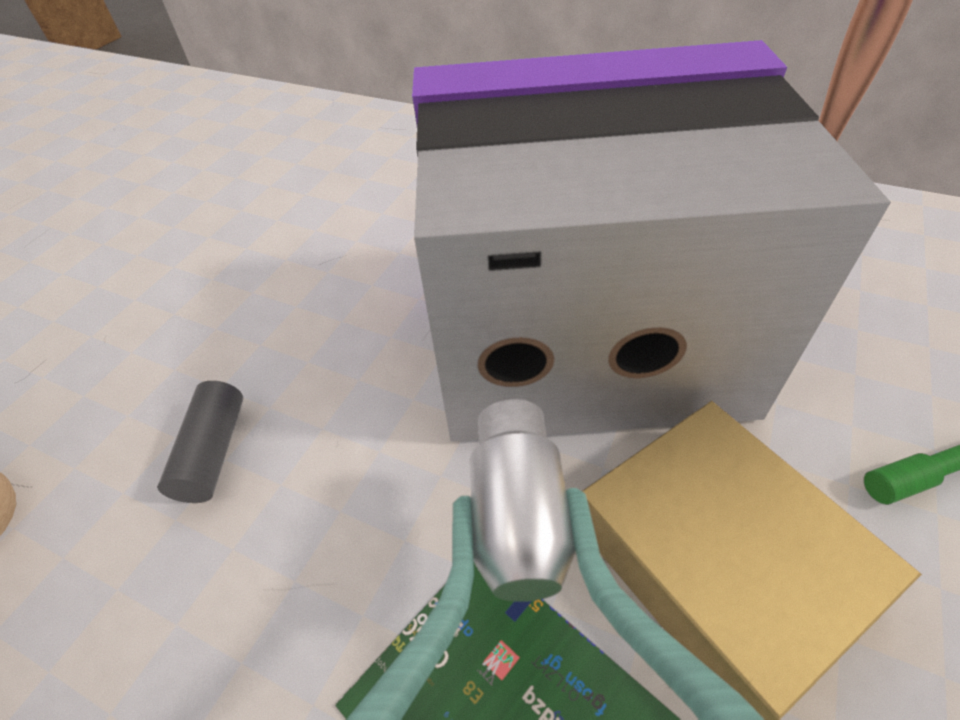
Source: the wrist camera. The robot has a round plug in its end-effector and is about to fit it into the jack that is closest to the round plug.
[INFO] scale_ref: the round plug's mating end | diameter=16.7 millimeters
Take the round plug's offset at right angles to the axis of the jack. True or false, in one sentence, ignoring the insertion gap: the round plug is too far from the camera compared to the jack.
False, it is not too far from the camera.
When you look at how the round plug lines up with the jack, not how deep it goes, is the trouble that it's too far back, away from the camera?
No
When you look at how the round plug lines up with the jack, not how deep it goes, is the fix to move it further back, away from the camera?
Yes
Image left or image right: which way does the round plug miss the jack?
Image left
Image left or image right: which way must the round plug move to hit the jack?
Image right
